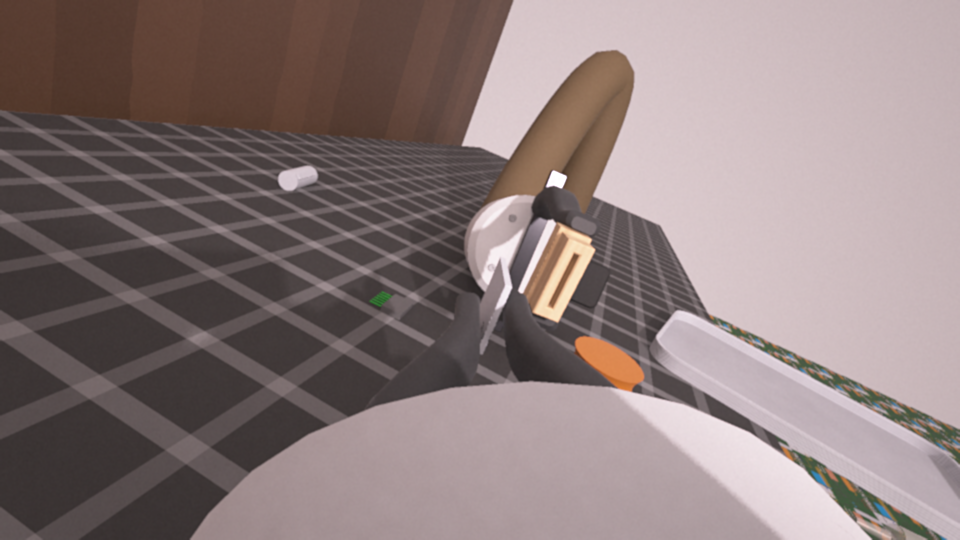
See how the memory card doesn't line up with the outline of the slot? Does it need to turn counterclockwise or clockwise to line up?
clockwise
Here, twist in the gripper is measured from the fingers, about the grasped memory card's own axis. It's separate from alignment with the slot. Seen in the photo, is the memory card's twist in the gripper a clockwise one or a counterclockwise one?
It's a clockwise twist.
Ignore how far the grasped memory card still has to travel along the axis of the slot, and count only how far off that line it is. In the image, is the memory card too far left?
Yes
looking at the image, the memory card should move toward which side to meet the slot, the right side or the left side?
the right side
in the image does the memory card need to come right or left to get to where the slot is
right
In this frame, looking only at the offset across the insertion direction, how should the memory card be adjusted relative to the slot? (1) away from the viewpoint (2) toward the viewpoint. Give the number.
1
